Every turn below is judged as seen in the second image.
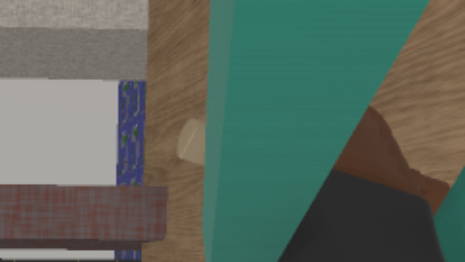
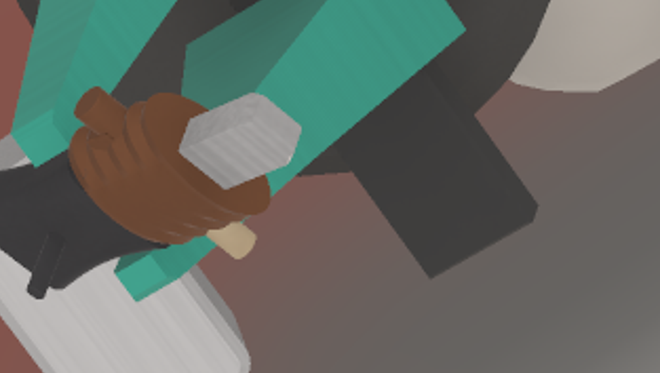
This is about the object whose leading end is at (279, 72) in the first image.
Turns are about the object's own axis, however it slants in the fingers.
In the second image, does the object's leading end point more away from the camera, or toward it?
Toward
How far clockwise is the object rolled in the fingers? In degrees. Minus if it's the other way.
-19
